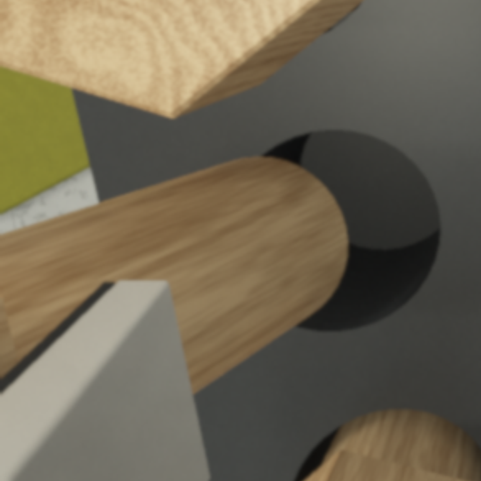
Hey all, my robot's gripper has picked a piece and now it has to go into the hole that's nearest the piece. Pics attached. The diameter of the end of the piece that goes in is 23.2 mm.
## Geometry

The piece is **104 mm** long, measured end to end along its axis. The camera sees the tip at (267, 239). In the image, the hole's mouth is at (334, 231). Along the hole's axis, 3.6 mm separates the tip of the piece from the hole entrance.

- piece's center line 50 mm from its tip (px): (19, 360)
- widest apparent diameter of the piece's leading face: 143 px
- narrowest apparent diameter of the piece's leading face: 138 px
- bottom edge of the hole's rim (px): (336, 331)
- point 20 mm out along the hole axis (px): (304, 266)
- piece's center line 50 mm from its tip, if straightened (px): (138, 360)
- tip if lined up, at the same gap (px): (329, 237)
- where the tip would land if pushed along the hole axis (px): (273, 234)
